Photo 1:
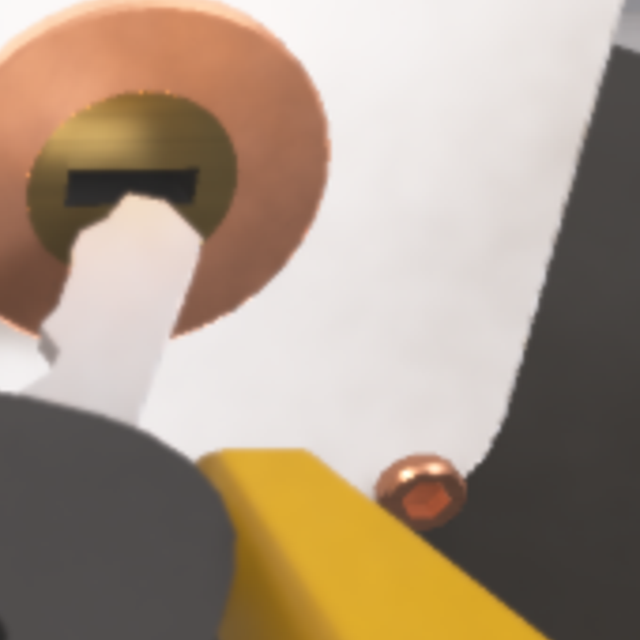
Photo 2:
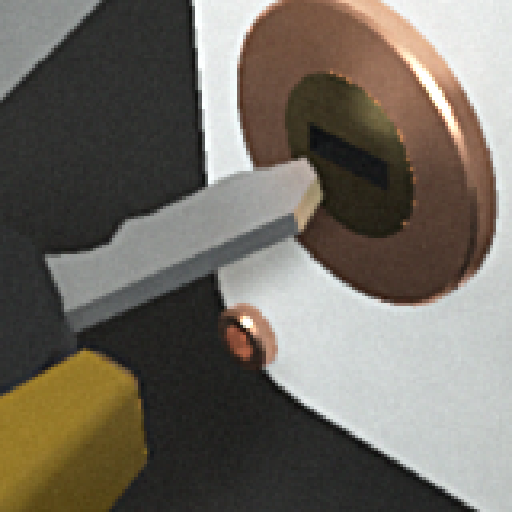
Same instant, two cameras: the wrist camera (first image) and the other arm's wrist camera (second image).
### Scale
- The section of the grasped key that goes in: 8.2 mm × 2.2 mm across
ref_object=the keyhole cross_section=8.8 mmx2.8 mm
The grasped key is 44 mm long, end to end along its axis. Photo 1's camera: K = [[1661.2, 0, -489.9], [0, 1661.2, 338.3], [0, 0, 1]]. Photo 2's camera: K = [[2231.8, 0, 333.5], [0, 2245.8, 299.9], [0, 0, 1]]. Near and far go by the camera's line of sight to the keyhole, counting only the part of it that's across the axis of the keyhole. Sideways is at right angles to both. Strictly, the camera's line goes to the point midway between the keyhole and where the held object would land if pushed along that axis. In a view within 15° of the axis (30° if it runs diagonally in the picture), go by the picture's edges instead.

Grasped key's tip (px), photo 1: (144, 211)
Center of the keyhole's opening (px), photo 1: (131, 187)
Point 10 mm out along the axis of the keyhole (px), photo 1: (169, 250)
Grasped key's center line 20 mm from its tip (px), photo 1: (65, 405)
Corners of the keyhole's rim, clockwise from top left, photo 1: (68, 169), (199, 167), (193, 204), (64, 206)
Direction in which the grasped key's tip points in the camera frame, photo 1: [0.47, -0.63, 0.61]
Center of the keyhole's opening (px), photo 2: (348, 156)
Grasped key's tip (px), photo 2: (314, 176)
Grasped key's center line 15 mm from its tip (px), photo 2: (137, 255)
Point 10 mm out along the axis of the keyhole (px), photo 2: (256, 210)
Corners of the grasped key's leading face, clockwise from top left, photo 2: (305, 157), (316, 175), (323, 196), (312, 178)
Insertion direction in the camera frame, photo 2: [0.70, -0.44, 0.56]
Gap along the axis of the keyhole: 3.8 mm
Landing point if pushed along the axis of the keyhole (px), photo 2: (348, 156)
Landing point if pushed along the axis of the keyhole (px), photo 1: (130, 187)

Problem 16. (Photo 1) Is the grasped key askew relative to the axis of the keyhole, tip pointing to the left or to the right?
Right

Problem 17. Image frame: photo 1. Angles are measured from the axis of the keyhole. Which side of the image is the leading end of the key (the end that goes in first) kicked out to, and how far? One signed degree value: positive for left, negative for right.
-28.5°
